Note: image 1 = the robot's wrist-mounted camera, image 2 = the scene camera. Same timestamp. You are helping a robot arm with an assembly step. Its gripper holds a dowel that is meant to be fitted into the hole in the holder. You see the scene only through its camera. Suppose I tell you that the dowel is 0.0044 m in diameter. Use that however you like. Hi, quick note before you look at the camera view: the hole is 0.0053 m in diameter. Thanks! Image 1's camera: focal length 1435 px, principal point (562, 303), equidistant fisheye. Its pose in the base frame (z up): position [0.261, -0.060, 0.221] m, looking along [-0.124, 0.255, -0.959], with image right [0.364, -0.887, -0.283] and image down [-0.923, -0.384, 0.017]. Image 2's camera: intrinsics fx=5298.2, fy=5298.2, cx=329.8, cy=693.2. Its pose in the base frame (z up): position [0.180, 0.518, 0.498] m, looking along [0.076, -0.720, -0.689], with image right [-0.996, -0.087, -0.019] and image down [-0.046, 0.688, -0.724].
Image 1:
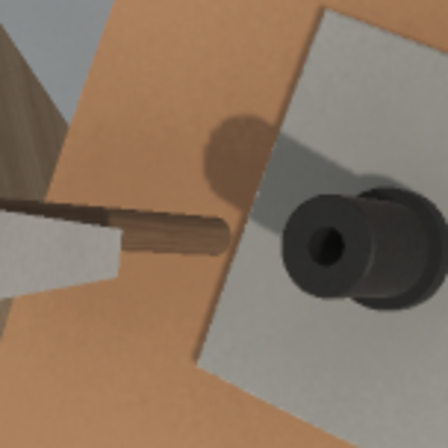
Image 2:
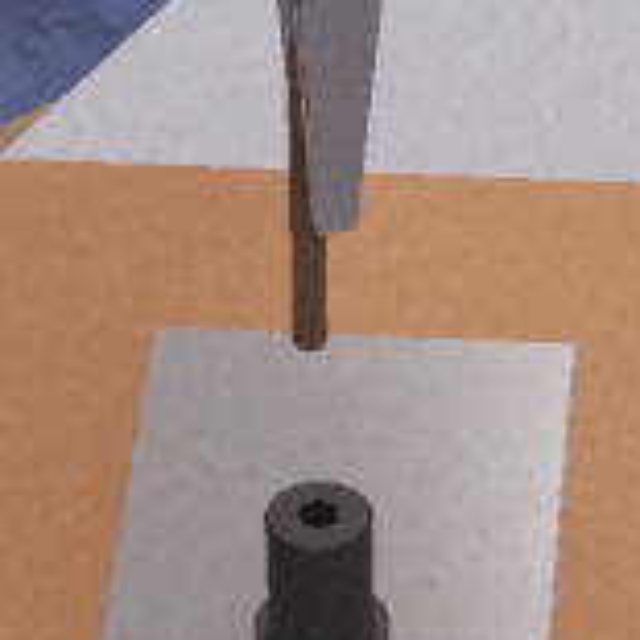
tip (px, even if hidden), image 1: (217, 236)
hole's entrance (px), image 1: (326, 246)
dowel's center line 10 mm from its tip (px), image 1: (163, 232)
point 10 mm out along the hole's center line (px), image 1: (291, 244)
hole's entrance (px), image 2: (318, 513)
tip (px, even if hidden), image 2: (309, 341)
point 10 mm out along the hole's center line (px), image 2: (317, 454)
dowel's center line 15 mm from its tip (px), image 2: (308, 254)
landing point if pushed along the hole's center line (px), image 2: (314, 514)
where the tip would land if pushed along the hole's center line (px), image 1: (326, 242)
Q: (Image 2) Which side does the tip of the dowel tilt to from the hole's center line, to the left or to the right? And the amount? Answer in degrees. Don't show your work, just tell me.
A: 1° left
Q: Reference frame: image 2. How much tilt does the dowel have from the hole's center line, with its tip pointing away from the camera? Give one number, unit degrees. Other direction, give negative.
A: 6
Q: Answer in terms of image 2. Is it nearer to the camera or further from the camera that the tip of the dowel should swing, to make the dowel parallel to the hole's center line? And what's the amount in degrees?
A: 6° nearer
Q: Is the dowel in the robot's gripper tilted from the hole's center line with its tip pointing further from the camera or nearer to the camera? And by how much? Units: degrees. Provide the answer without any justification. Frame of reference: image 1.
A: 6° nearer
